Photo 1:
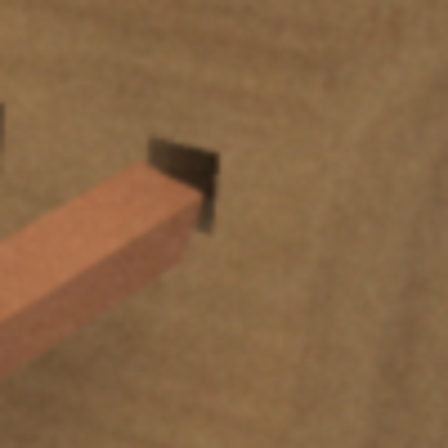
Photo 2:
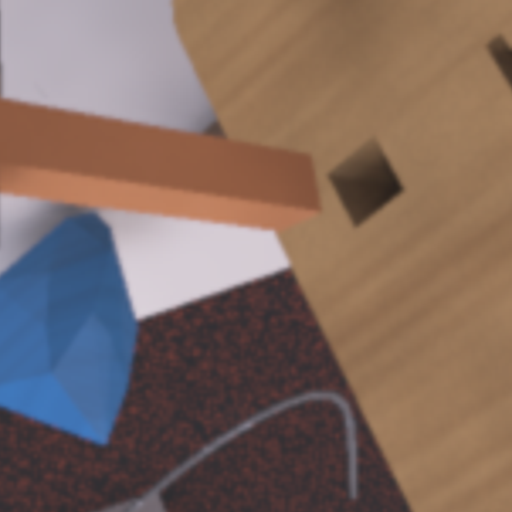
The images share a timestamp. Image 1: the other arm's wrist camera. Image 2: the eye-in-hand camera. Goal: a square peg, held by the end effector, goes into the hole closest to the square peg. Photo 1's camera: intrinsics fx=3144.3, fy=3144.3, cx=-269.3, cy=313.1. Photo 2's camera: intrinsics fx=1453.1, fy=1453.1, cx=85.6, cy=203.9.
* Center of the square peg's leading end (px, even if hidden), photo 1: (162, 209)
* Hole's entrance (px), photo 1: (180, 185)
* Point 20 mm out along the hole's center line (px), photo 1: (70, 218)
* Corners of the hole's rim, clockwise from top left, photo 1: (148, 135), (220, 152), (212, 235), (141, 217)
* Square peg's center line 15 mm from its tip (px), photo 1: (91, 253)
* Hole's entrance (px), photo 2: (364, 182)
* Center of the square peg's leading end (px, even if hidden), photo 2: (298, 194)
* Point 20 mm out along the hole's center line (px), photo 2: (272, 165)
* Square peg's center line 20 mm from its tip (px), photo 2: (181, 175)
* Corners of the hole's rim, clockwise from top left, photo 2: (326, 174), (374, 135), (405, 190), (355, 229)
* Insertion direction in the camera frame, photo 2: [0.71, 0.09, 0.70]
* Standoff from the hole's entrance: 9.8 mm
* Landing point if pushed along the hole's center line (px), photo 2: (341, 201)
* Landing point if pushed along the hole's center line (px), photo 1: (215, 193)
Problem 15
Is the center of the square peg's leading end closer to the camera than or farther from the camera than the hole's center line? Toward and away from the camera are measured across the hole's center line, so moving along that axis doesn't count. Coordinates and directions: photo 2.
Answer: Farther
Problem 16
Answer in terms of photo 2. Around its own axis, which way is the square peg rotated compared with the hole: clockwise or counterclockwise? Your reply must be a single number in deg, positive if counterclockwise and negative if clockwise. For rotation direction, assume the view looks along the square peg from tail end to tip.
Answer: -16
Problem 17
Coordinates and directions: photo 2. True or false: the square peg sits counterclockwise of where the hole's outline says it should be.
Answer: False.
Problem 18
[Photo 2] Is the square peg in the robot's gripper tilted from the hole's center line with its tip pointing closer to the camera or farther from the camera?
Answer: Closer
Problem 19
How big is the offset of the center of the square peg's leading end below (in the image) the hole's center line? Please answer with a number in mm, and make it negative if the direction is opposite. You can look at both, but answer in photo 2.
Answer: +3.0
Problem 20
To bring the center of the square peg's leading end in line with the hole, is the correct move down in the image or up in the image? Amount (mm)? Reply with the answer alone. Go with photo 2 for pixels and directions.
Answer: 3.0 mm up
